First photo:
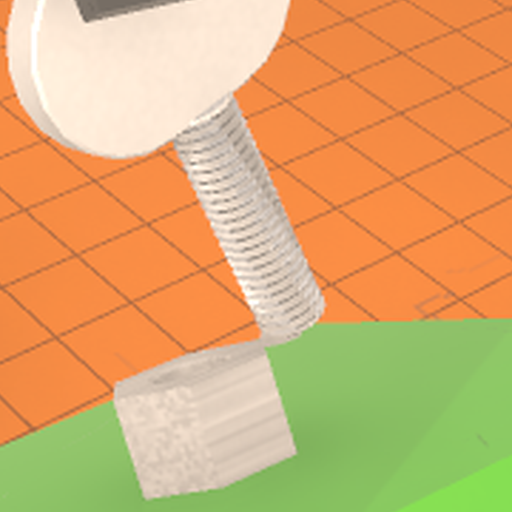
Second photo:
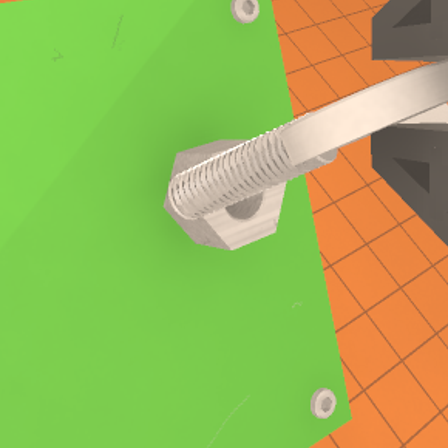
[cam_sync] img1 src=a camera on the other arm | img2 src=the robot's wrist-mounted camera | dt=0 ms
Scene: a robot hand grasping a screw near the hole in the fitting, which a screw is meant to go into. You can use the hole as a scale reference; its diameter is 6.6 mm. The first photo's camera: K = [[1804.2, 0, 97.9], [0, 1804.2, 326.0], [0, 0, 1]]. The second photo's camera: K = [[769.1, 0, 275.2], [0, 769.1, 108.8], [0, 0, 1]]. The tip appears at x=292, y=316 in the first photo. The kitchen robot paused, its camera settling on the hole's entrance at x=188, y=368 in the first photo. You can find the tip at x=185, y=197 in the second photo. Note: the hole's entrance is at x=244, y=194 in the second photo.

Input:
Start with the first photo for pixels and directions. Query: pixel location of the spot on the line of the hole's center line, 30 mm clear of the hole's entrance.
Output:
x=77, y=14
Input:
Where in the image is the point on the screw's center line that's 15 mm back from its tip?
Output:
x=226, y=169
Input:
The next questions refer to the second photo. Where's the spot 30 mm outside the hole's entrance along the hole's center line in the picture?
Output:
x=421, y=211
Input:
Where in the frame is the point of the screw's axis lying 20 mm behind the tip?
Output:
x=312, y=140
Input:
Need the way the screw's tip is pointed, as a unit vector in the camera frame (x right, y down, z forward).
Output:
[-0.74, 0.37, 0.56]
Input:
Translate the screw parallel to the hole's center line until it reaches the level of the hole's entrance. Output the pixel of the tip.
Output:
x=180, y=196
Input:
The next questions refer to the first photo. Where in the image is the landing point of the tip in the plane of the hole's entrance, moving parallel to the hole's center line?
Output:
x=297, y=330
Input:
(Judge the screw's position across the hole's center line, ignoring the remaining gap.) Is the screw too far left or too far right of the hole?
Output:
right
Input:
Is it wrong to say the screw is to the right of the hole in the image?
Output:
No
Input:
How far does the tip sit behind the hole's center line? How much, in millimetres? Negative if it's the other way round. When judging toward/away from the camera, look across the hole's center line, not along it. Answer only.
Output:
2.5
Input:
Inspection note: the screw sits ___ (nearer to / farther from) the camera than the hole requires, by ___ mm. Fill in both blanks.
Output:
Farther from, 2.5 mm
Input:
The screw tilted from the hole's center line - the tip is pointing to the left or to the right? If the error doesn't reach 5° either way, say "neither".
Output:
right
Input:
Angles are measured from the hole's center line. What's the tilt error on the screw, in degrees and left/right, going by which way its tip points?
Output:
7° right
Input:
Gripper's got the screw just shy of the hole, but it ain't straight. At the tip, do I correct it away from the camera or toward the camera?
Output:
Toward
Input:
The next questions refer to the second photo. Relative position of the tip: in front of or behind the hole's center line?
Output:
in front
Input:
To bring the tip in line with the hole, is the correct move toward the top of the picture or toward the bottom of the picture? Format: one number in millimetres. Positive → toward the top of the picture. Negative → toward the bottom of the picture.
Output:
1.1
